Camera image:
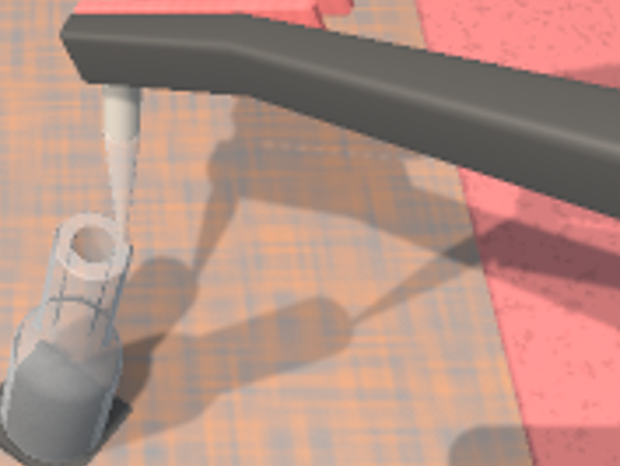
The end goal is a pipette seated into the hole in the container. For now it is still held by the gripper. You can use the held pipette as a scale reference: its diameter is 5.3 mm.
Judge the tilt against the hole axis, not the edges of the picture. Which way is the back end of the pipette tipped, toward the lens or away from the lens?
Away from the lens
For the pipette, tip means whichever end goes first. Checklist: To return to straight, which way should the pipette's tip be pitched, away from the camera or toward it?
The tip should be pitched 6° away from the camera.
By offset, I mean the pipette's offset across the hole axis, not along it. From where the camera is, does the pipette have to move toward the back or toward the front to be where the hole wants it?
front
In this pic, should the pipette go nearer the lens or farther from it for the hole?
Nearer
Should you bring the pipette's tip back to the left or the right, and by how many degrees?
The left, 10°
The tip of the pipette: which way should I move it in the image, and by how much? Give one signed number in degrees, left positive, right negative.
10°
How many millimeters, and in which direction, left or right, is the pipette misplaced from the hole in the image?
4.1 mm, right
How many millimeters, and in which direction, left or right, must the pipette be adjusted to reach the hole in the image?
4.1 mm, left
